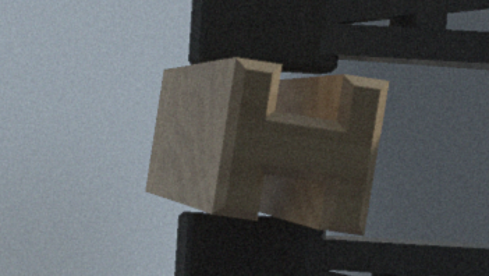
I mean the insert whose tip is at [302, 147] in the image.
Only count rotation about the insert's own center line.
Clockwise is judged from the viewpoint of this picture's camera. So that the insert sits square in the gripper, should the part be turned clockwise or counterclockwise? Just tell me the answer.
Counterclockwise
